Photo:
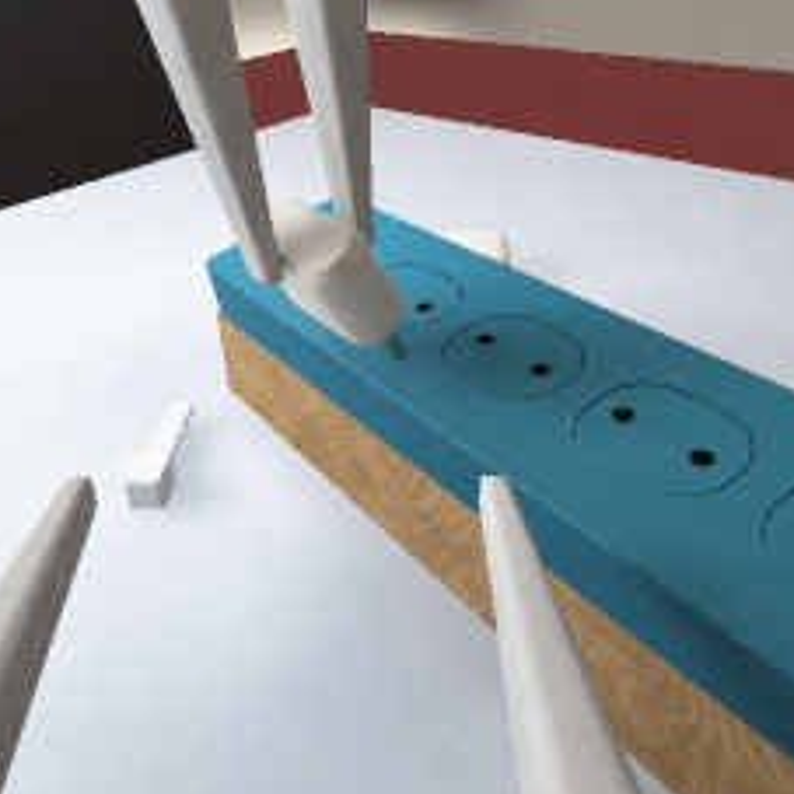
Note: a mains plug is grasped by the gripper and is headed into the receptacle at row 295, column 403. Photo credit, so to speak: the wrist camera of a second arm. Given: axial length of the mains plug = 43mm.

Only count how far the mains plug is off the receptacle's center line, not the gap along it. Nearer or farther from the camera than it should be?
nearer
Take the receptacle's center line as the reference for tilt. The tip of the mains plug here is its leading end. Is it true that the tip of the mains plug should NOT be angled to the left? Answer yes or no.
no
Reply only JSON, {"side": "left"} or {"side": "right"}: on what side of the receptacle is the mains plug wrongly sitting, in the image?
{"side": "left"}
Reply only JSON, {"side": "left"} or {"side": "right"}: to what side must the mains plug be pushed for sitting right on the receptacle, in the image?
{"side": "right"}
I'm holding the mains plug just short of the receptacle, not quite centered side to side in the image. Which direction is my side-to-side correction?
Rightward.
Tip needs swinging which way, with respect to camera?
Toward the camera.
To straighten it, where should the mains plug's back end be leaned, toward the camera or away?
It should be leaned away from the camera.
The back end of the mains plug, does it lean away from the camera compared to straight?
No
